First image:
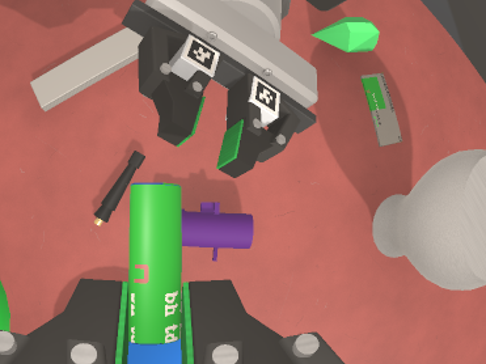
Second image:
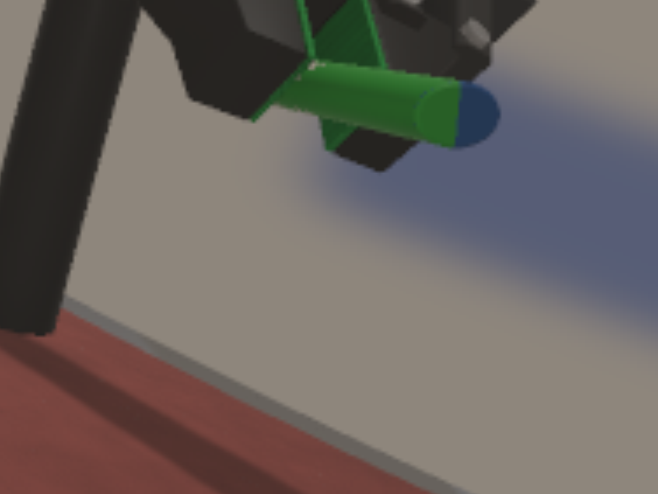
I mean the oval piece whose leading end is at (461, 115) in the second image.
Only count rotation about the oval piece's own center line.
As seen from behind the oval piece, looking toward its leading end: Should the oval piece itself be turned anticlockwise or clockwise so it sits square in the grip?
Anticlockwise

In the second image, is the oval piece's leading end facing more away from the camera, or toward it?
Toward

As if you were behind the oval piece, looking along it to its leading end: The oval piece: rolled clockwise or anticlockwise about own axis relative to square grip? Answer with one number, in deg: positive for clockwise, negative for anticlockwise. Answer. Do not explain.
17.6
